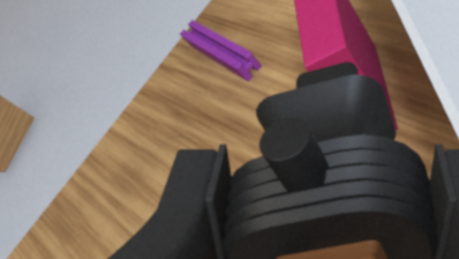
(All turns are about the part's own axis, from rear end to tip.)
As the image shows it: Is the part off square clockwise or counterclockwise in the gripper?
Counterclockwise

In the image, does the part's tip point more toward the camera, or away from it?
Away

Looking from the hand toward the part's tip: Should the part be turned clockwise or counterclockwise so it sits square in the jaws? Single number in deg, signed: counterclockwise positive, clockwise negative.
-17
